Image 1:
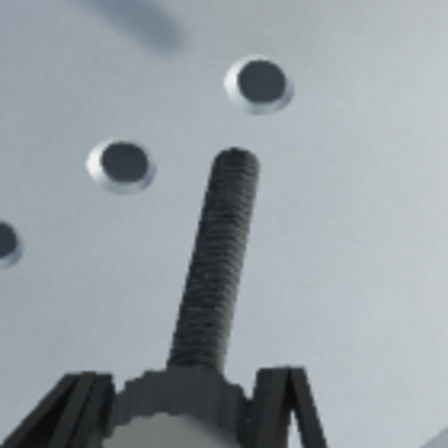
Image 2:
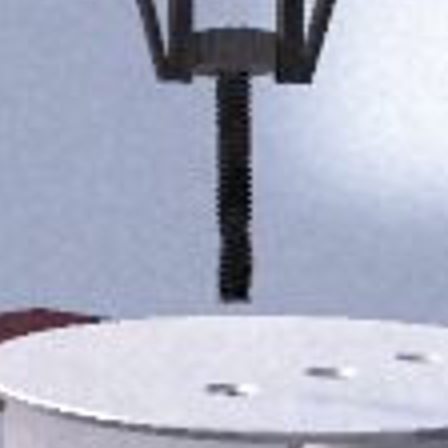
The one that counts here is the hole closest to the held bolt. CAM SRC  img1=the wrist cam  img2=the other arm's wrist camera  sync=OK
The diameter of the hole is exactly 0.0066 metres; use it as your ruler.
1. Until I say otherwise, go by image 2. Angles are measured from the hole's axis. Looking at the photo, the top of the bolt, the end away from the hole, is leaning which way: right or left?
left
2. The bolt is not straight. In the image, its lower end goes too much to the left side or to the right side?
right
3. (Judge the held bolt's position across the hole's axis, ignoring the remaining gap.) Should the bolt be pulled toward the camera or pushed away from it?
pulled
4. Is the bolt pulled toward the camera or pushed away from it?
pushed
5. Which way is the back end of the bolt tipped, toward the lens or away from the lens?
Away from the lens
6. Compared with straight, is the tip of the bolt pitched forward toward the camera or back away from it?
The tip is pitched forward toward the camera.
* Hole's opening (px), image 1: (260, 85)
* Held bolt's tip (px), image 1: (237, 164)
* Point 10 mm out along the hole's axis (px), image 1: (249, 123)
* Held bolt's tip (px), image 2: (235, 303)
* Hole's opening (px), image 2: (229, 389)
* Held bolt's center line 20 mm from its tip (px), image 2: (234, 175)
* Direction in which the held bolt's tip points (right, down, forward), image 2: [0.00, 0.99, -0.13]
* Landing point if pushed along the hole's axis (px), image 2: (233, 383)
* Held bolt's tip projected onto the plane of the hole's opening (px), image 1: (251, 114)
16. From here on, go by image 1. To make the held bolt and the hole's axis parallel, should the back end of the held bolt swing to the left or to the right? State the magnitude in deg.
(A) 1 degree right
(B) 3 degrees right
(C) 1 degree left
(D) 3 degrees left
D
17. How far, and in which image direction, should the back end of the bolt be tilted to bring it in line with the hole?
3° to the left
